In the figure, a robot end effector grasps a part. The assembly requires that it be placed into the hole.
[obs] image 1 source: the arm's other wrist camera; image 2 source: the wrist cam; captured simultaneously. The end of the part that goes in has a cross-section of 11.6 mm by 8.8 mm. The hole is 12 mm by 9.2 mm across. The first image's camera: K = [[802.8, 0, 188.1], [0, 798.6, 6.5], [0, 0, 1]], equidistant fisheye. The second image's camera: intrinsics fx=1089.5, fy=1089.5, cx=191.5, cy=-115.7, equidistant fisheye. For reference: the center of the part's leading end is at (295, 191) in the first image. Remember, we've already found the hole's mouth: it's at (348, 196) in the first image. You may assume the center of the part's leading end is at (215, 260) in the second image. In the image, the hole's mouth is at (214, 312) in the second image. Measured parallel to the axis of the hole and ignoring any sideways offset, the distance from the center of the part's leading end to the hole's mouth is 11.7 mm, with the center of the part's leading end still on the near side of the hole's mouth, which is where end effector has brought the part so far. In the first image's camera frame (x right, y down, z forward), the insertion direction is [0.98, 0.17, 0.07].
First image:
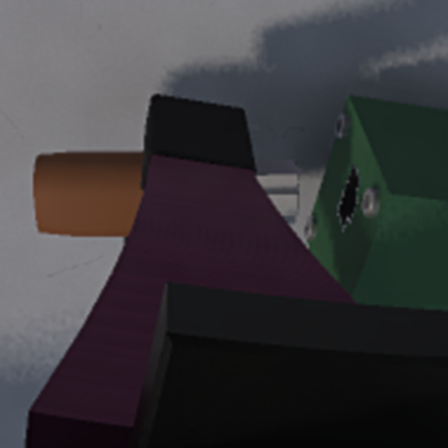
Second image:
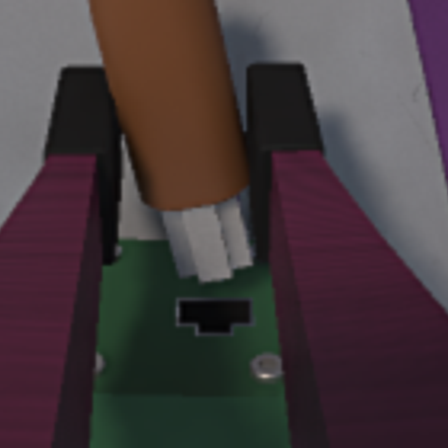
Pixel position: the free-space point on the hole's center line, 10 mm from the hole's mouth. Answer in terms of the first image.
(303, 190)

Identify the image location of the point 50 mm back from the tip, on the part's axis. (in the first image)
(50, 193)

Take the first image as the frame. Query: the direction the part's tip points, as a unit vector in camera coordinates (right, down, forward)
[1.00, -0.01, 0.02]

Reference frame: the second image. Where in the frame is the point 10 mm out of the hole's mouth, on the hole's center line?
(214, 265)

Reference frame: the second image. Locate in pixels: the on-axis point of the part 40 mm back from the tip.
(161, 41)

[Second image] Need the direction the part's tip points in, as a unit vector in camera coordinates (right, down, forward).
[0.20, 0.93, 0.29]

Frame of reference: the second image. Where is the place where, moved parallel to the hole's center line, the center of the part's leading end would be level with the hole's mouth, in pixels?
(215, 316)

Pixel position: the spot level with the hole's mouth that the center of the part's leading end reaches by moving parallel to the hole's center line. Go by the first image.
(349, 198)

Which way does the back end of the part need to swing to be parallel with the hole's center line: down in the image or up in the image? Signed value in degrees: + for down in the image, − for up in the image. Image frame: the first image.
-10

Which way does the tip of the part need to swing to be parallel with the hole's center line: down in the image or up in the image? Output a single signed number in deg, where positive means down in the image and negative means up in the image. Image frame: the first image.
10

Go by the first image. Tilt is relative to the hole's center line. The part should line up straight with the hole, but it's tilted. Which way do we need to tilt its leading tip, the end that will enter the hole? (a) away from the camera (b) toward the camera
a
